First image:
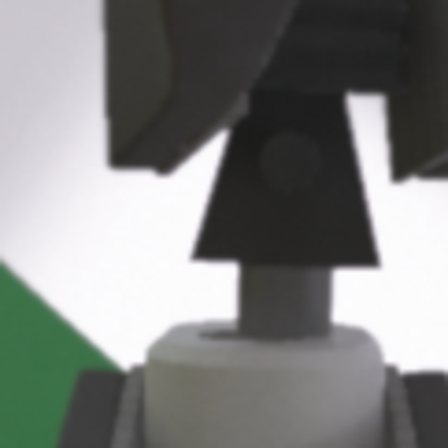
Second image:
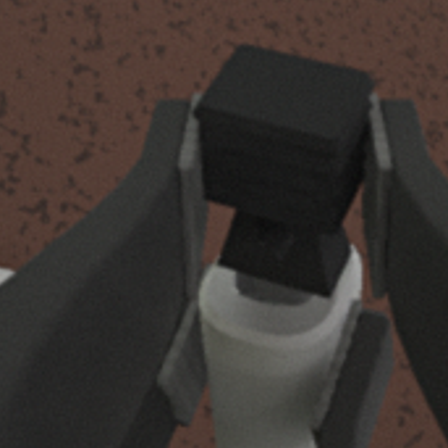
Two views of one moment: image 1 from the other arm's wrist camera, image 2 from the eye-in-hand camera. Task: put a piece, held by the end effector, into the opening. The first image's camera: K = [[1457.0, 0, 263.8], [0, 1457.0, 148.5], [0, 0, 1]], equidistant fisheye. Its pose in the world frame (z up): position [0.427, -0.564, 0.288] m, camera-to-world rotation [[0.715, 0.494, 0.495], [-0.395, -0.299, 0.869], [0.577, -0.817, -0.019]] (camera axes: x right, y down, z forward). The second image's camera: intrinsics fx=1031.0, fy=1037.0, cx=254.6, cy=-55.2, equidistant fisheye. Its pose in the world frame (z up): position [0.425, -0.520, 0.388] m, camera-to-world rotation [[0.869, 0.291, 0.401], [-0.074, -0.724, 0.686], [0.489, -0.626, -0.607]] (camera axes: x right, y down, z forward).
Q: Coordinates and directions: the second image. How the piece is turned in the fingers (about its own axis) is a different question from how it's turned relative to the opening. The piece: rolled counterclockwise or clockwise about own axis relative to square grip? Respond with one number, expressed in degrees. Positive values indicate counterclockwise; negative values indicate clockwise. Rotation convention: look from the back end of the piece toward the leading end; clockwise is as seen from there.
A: -21
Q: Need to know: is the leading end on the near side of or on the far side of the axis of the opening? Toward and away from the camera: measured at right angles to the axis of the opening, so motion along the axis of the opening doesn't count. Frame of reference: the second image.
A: Near side
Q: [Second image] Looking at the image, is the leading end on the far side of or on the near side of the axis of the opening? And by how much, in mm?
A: Near side, 1.5 mm
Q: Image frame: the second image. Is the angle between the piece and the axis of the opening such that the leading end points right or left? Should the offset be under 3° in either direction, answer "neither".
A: neither
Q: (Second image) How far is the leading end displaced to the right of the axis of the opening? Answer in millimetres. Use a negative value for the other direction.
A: 2.4
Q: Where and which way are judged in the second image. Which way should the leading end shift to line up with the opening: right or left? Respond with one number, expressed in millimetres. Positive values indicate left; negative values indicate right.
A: 2.4
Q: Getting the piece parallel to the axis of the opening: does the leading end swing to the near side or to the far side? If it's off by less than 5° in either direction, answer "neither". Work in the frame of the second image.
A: neither
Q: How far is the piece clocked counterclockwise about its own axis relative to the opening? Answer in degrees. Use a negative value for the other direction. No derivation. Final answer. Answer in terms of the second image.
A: 1
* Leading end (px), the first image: (283, 334)
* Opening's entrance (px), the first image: (251, 335)
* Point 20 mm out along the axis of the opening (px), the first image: (255, 110)
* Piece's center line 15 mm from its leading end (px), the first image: (290, 164)
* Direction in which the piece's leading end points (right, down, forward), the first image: [-0.04, 1.00, 0.01]
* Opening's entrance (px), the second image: (267, 282)
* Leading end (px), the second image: (284, 288)
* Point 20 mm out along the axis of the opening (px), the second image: (263, 182)
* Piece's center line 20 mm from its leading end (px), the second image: (285, 189)
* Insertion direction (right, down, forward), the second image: [0.04, 0.87, 0.49]
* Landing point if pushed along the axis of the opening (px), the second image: (284, 289)
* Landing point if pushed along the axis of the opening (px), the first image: (283, 336)
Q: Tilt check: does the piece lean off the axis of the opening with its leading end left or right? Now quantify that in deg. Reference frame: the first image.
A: Left, 1°
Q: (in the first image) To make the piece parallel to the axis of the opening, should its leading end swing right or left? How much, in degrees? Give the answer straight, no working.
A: Right, 1°
